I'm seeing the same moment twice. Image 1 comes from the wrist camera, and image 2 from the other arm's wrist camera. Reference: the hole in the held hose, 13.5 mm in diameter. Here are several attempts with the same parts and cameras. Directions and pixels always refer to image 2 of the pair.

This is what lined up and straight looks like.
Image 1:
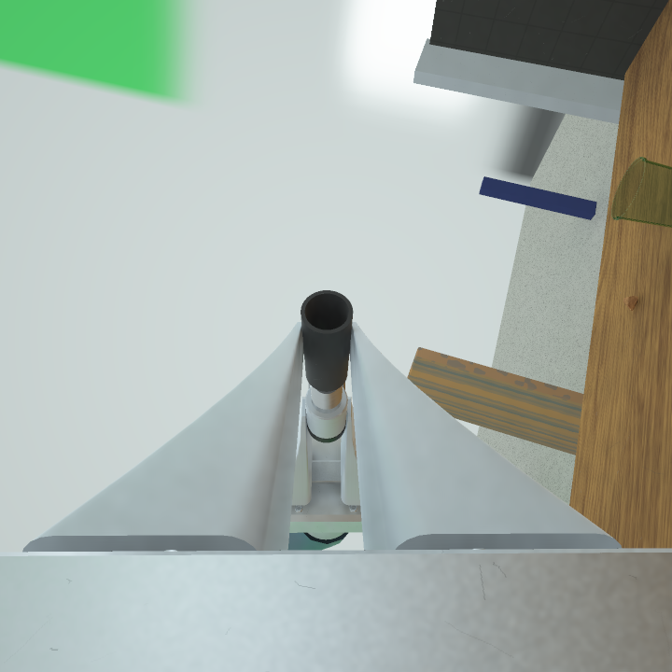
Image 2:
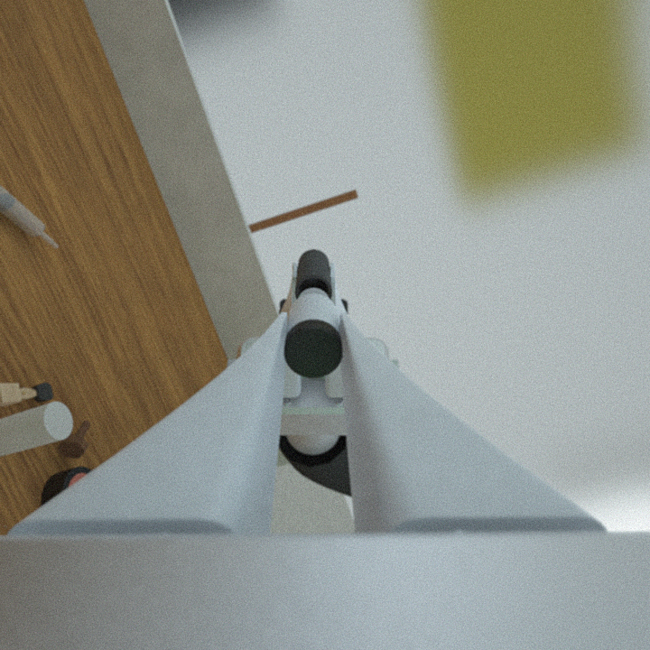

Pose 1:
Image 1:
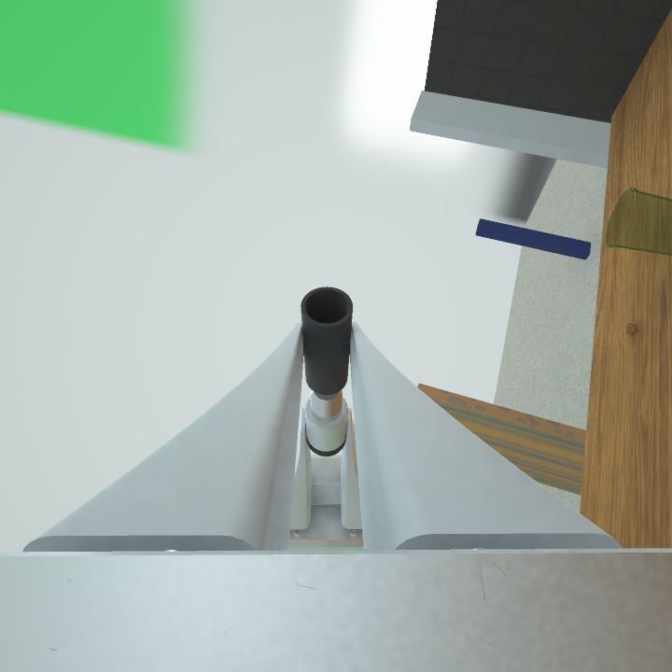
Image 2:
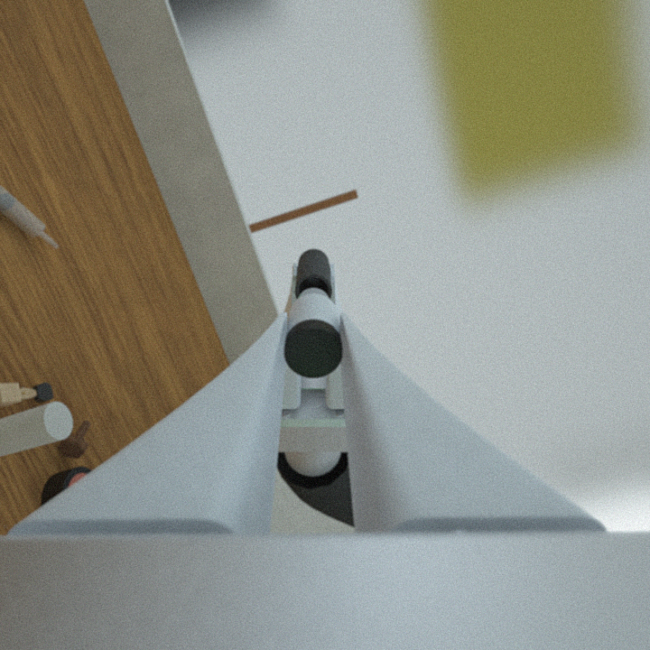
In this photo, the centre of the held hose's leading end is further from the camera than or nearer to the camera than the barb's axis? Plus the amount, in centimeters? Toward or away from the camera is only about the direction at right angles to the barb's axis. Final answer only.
0.00 cm
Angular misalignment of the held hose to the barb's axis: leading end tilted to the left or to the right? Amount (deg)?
0 deg
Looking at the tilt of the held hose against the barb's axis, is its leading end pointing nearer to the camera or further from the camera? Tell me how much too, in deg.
0 deg
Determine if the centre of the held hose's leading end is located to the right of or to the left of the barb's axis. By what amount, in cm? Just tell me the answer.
0.00 cm
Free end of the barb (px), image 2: [313, 299]
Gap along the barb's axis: 0.90 cm

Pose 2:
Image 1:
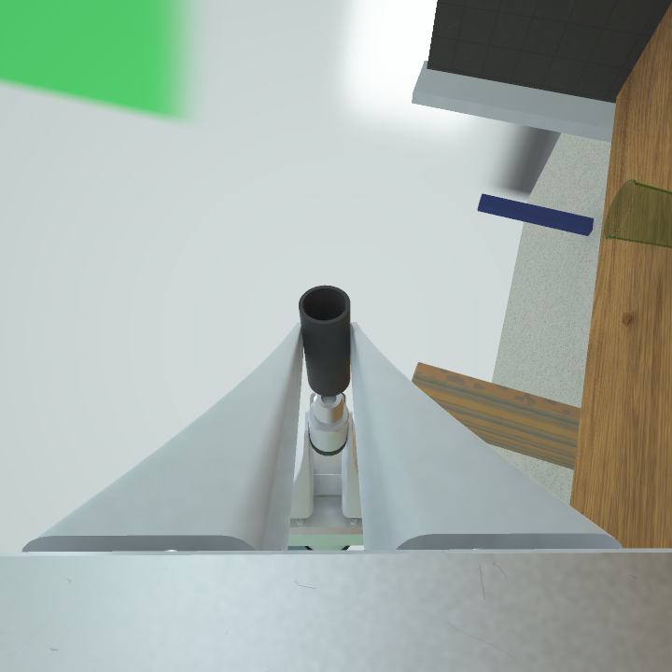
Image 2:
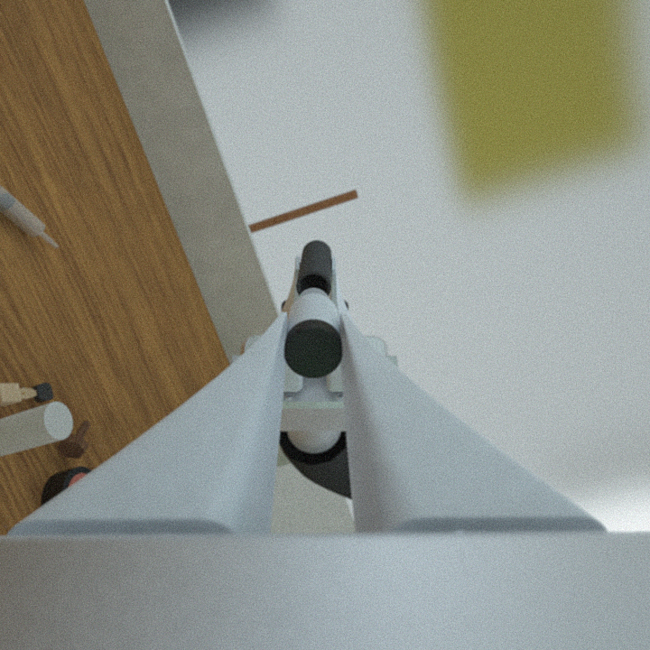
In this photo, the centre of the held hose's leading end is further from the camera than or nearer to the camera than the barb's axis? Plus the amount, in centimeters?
Further, 0.21 cm
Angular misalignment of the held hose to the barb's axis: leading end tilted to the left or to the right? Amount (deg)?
Left, 2 deg
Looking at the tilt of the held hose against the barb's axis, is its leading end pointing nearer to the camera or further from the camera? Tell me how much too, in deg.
Further, 5 deg
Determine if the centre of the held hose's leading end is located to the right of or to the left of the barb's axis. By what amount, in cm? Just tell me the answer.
0.00 cm
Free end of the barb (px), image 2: [313, 299]
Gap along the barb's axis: 2.08 cm

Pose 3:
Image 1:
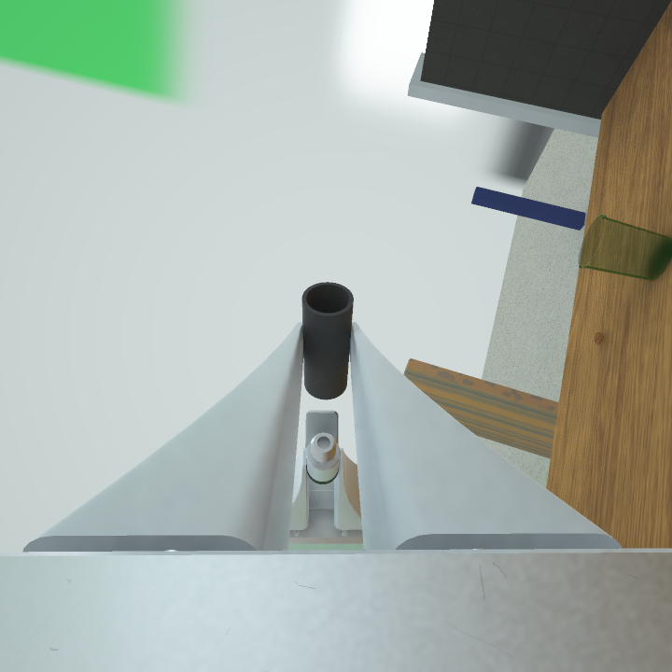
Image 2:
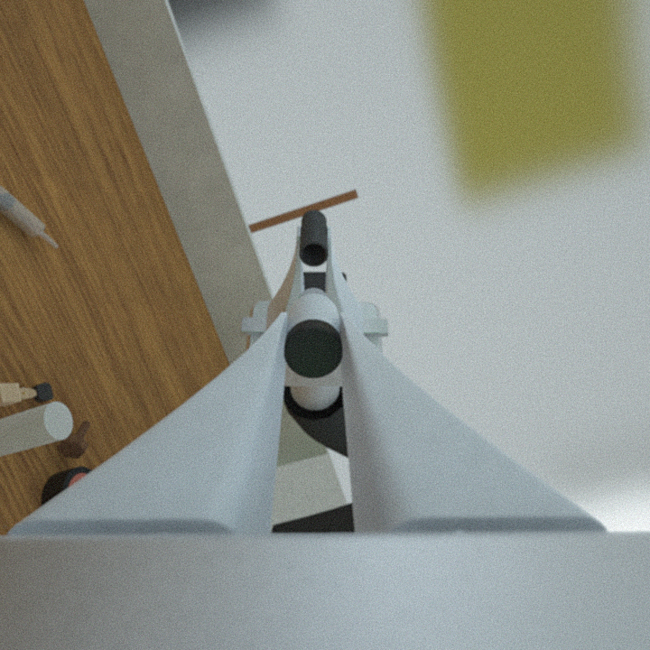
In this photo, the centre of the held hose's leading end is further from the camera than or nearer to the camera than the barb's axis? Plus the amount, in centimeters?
0.00 cm
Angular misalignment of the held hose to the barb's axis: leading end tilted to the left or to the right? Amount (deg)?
0 deg
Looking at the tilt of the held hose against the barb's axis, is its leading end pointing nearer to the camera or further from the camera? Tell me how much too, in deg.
Further, 13 deg
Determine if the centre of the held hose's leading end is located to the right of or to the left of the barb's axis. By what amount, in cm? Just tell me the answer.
0.00 cm
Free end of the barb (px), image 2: [313, 299]
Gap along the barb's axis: 6.88 cm

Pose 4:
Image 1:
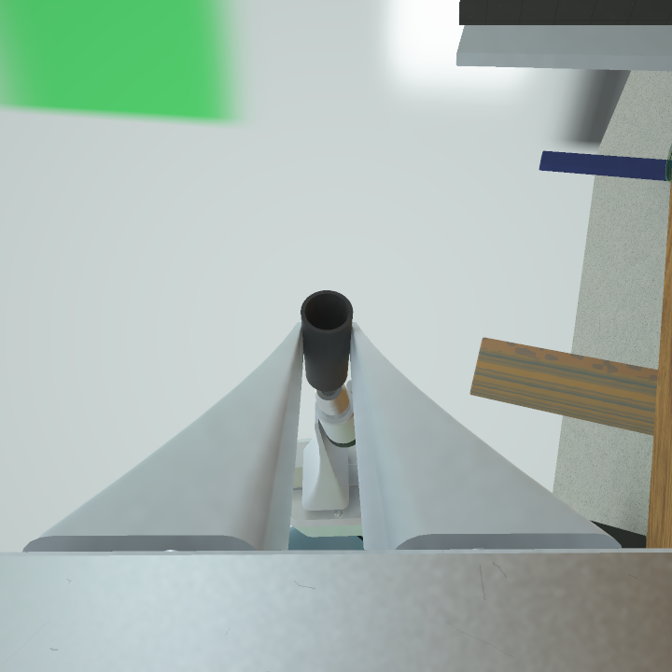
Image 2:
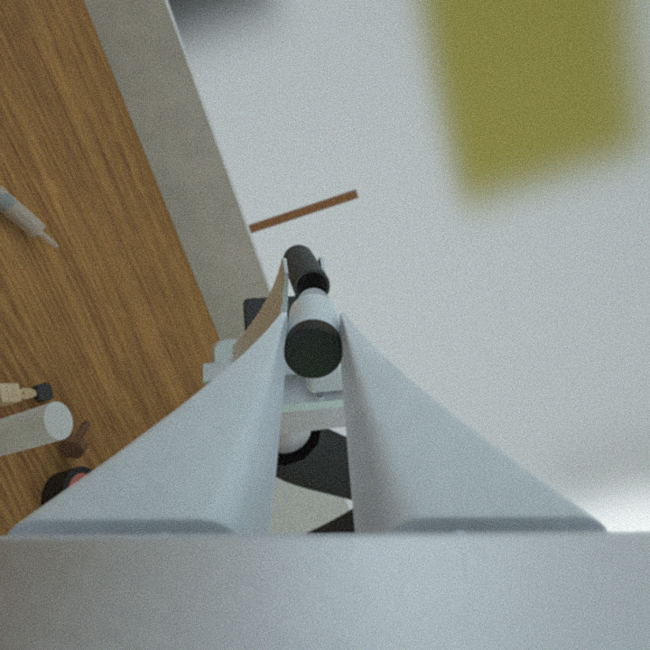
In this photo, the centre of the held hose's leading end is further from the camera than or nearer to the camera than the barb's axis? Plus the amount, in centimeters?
Nearer, 0.20 cm
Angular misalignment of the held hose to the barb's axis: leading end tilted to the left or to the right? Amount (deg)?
Right, 10 deg
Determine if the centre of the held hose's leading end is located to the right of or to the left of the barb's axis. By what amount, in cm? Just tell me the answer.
Left, 0.07 cm
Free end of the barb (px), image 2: [313, 299]
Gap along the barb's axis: 0.99 cm

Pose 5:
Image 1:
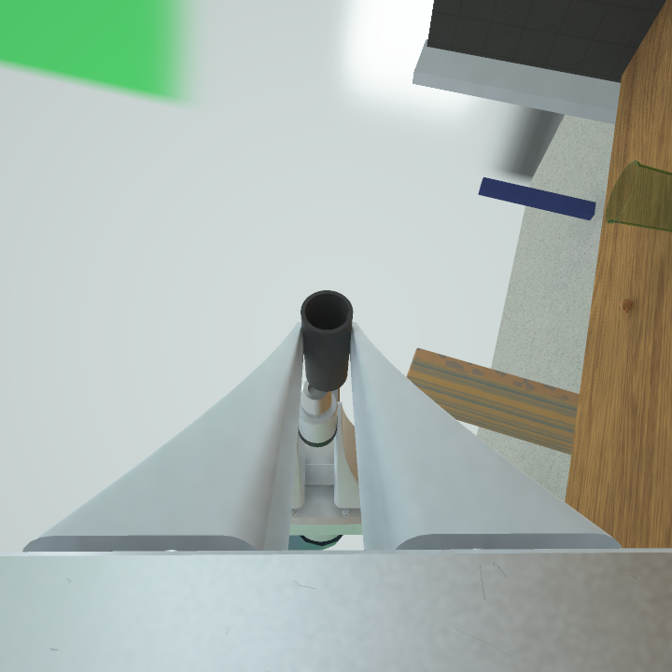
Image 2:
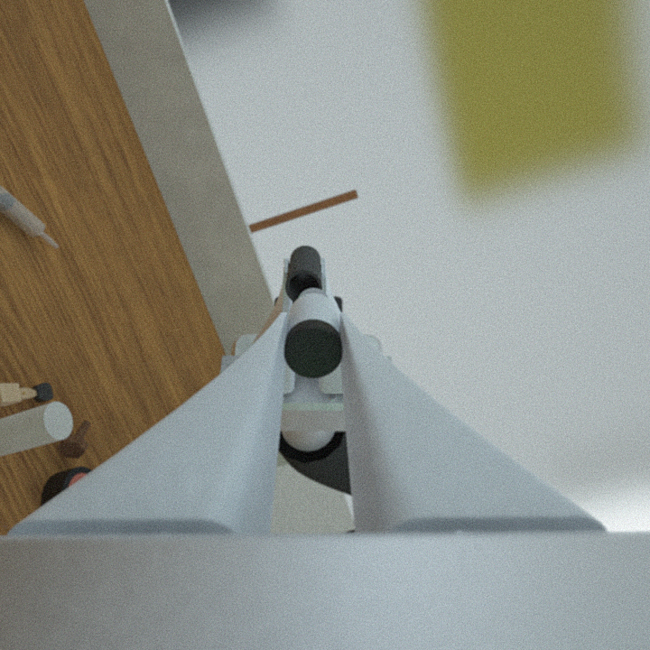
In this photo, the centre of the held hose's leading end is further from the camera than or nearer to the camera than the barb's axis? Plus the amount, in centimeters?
Nearer, 0.09 cm
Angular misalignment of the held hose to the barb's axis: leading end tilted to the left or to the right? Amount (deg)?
0 deg
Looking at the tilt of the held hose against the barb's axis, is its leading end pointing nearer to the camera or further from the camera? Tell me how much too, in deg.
0 deg
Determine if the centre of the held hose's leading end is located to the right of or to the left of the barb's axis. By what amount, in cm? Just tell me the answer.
Left, 0.43 cm
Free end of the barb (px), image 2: [313, 299]
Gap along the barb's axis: 1.15 cm
